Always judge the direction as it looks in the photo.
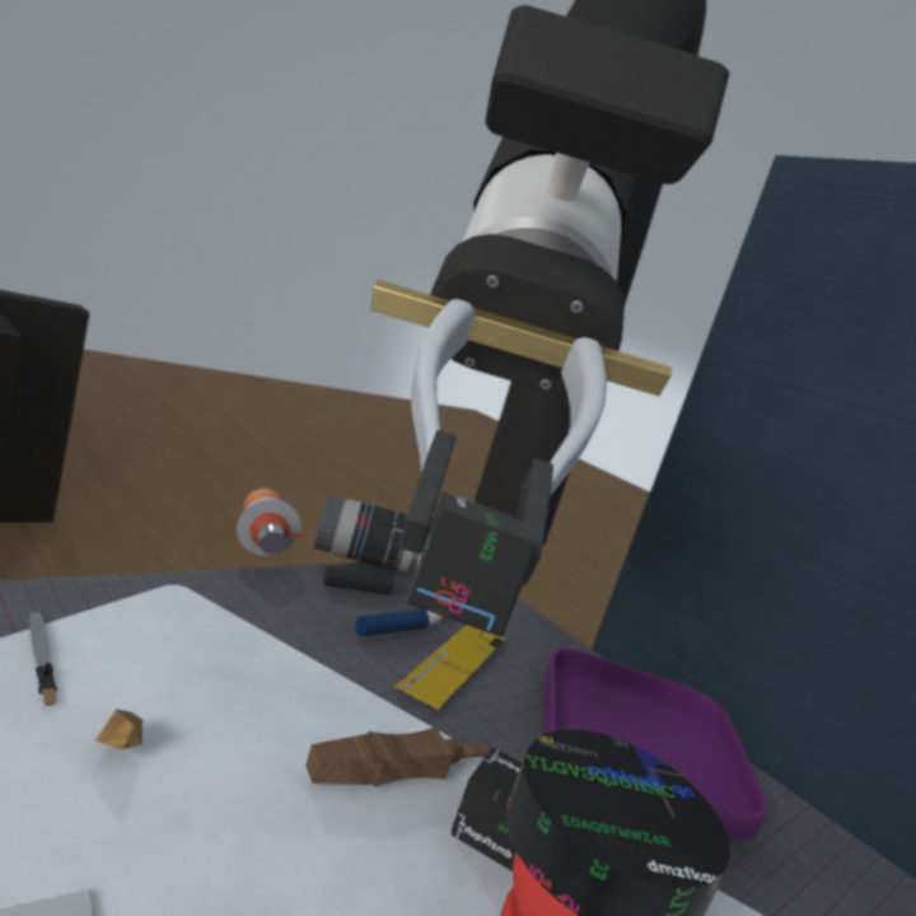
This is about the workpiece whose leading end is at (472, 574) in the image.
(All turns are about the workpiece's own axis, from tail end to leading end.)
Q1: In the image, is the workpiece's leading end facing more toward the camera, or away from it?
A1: Toward
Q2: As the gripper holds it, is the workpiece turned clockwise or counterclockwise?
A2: Clockwise
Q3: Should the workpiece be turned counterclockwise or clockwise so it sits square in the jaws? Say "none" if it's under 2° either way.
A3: Counterclockwise
